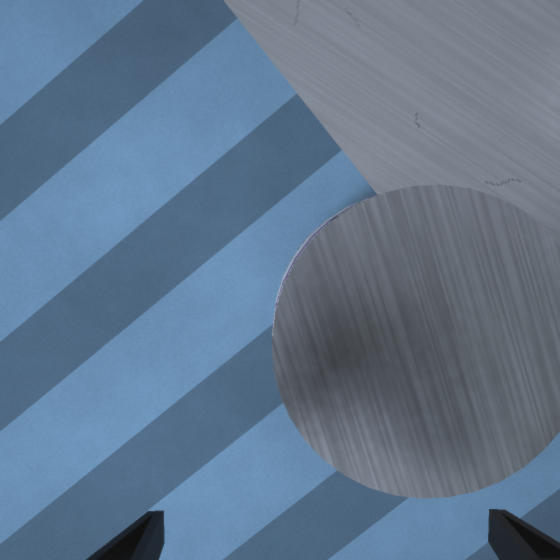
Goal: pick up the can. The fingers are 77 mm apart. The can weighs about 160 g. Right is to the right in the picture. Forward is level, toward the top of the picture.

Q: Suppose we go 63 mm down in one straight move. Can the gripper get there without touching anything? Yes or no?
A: No
